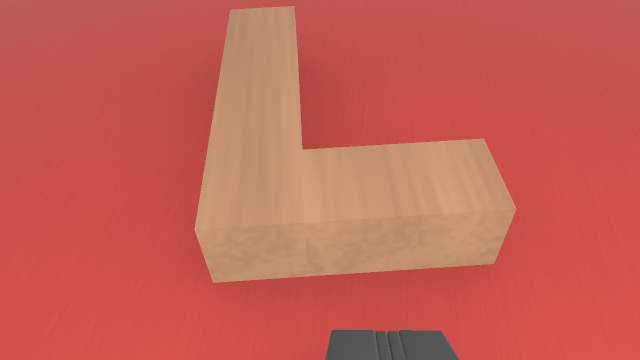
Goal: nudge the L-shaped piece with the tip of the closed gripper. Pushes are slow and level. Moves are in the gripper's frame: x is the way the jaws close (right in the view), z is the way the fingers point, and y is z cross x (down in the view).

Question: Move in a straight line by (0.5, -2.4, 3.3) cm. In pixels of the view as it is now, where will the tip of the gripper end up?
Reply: (392, 211)

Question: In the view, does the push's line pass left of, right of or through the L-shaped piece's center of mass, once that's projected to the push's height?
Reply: Right of it

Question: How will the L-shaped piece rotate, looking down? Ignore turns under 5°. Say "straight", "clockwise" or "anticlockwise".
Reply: anticlockwise
